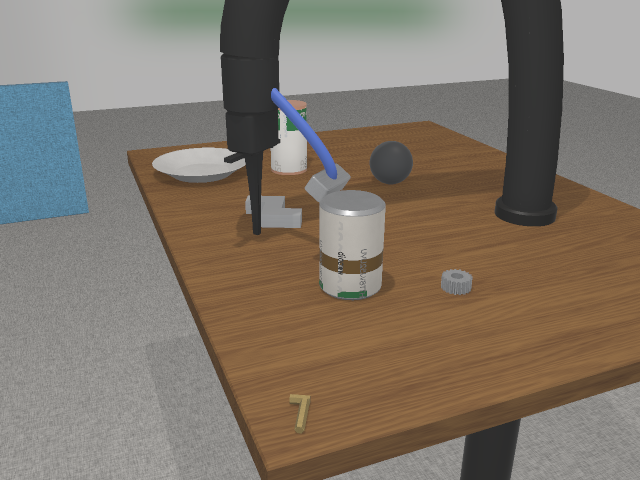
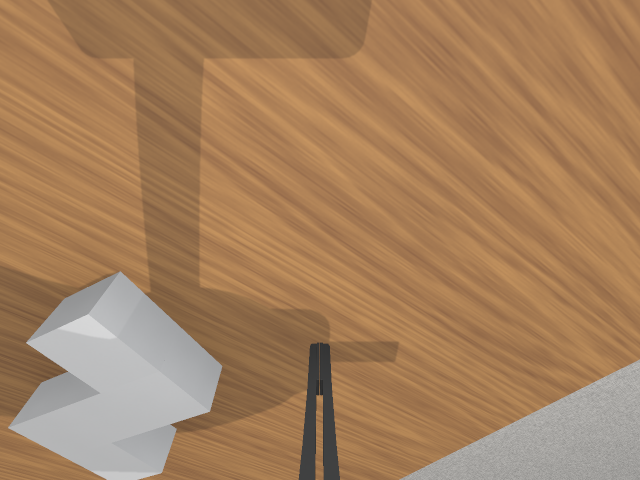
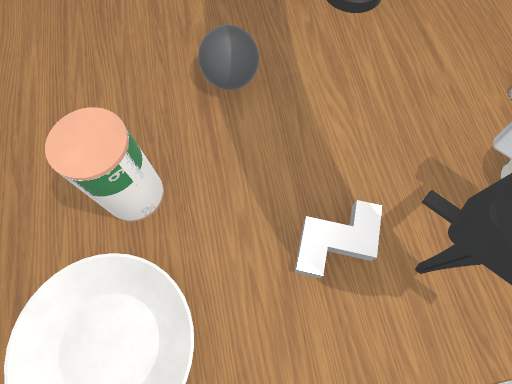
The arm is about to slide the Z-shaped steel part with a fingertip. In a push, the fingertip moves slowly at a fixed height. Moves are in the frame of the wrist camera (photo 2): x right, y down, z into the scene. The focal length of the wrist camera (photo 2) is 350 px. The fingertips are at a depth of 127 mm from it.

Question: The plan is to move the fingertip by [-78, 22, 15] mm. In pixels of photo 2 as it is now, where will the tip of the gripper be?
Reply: [125, 392]

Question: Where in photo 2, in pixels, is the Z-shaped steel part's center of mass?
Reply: [118, 395]

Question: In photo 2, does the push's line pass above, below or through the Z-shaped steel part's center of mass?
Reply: Through it

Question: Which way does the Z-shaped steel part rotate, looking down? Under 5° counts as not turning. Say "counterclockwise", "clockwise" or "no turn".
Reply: no turn

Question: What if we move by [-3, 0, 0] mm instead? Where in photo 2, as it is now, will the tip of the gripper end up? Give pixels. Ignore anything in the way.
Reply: [312, 349]
